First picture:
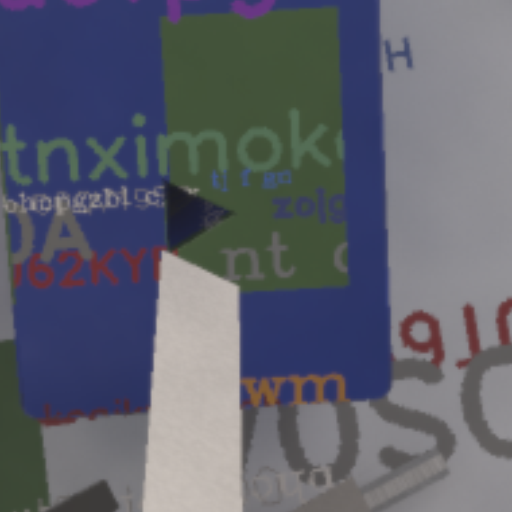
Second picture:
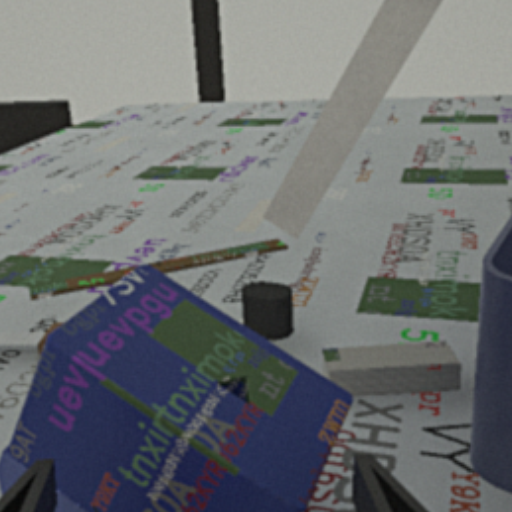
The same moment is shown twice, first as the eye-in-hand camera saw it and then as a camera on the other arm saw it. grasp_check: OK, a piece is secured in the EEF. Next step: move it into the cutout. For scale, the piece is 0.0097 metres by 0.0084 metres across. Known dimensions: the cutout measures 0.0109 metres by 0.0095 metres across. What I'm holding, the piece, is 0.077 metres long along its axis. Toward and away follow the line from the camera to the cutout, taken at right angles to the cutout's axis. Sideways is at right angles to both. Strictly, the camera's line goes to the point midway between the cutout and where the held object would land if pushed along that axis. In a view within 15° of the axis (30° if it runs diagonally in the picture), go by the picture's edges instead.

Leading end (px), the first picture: [189, 288]
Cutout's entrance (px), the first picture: [189, 216]
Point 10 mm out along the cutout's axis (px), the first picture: [189, 243]
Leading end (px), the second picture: [283, 224]
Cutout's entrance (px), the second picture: [238, 387]
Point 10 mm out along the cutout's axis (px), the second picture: [252, 362]
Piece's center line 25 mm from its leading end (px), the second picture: [335, 136]
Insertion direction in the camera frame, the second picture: [-0.37, 0.78, 0.51]
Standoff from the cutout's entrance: 49 mm
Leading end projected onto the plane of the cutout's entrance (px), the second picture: [207, 367]
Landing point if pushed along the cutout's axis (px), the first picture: [185, 148]
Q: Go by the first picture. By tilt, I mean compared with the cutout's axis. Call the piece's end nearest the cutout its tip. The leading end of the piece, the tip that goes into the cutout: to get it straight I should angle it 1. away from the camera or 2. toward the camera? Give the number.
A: 1
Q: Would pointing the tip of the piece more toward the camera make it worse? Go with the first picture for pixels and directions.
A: Yes
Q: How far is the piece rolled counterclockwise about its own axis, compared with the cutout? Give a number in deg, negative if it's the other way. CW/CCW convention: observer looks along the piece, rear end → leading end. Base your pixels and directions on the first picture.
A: 0
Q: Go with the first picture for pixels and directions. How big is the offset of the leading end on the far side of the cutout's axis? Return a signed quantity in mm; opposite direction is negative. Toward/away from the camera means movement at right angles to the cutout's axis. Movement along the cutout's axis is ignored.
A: -10
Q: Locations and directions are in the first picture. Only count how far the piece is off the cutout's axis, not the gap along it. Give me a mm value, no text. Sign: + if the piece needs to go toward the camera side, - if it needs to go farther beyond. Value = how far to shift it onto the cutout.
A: -10
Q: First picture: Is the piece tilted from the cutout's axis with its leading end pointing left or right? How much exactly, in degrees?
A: 2 degrees right
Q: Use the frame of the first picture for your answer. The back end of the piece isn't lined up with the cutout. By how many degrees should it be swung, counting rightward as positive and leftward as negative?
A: +2°
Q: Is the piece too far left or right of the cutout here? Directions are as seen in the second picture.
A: left
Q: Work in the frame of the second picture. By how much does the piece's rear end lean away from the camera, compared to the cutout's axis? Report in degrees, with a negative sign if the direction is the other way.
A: -2
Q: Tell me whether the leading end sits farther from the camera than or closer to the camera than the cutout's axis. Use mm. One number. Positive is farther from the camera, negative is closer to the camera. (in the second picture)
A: +1
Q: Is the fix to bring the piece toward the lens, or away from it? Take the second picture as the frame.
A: Toward the lens, 1 mm.
